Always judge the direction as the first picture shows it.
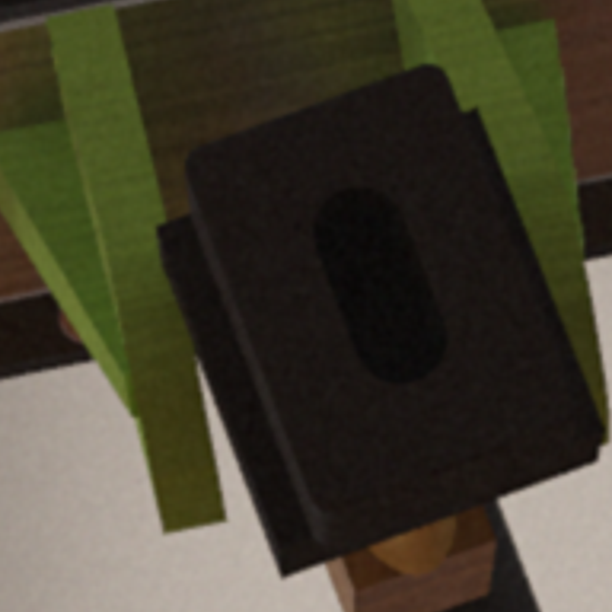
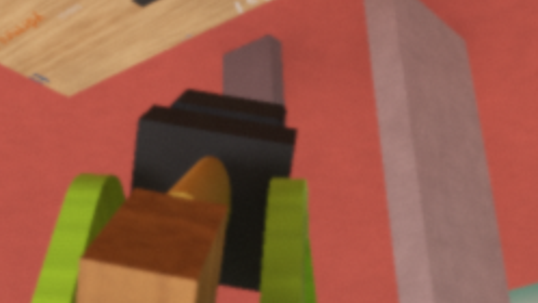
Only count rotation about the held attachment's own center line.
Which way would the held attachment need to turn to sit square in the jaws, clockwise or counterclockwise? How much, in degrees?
clockwise, 9°
